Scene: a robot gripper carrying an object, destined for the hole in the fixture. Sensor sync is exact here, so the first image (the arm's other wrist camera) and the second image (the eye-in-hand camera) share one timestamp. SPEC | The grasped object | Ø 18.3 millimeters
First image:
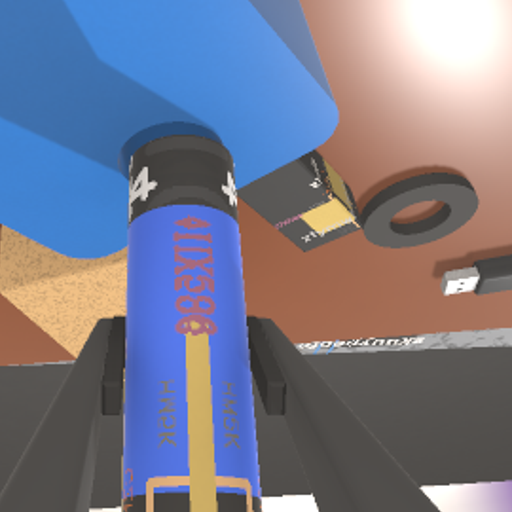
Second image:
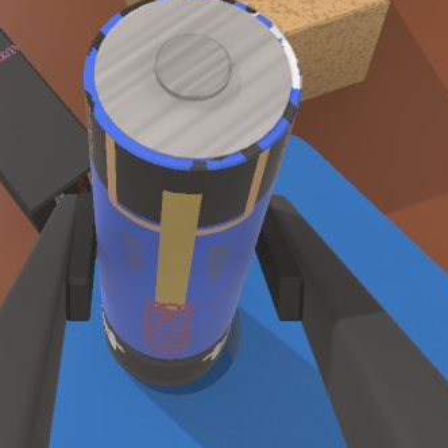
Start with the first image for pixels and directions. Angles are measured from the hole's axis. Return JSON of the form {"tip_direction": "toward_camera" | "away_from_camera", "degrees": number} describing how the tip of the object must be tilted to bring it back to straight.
{"tip_direction": "away_from_camera", "degrees": 4}
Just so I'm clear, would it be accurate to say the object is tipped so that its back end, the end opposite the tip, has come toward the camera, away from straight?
No
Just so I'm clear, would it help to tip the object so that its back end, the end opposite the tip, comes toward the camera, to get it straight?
Yes
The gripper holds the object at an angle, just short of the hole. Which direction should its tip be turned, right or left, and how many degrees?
Left, 5 degrees
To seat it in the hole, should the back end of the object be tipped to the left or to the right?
right
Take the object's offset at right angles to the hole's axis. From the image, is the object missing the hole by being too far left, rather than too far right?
No
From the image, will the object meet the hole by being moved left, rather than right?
Yes
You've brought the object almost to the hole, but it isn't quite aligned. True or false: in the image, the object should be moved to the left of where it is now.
True
